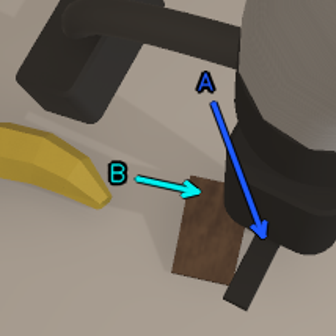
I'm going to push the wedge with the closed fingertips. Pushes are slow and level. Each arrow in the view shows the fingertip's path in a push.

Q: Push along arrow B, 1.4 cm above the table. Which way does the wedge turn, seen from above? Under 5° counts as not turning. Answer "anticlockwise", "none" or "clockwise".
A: clockwise
